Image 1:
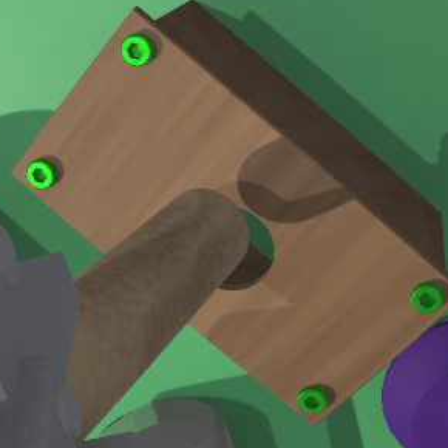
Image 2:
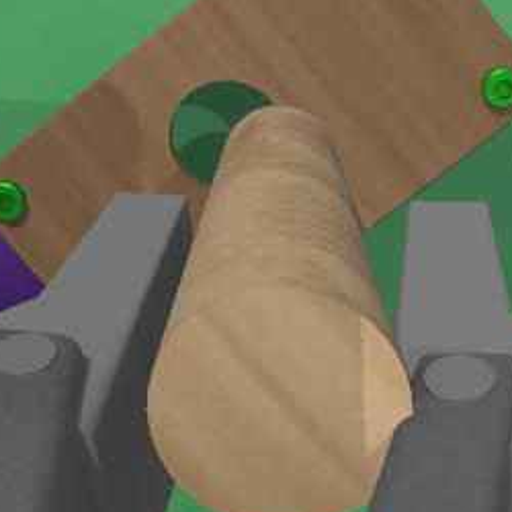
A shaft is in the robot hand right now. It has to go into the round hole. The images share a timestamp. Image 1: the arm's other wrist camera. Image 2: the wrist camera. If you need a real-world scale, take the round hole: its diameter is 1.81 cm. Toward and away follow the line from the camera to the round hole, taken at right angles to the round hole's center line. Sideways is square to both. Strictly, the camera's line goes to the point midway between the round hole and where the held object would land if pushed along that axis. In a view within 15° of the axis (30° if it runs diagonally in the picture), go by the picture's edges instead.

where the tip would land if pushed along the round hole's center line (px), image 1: (219, 208)
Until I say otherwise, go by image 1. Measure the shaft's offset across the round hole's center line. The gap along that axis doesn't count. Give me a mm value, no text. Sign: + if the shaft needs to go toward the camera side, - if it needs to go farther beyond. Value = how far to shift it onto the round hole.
-6.9
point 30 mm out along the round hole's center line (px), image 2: (203, 202)
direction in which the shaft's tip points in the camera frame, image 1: [0.39, -0.24, 0.89]
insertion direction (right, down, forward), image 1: [0.26, -0.28, 0.92]
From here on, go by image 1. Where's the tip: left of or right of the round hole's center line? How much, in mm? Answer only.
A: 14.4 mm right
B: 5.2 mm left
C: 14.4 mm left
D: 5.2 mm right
B
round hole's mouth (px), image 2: (227, 138)
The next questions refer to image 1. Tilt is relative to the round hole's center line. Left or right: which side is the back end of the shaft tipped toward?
Left
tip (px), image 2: (279, 162)
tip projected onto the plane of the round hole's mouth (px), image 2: (284, 140)
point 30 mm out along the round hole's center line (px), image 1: (191, 323)
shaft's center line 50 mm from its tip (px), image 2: (279, 245)
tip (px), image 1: (205, 231)
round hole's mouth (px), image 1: (228, 249)
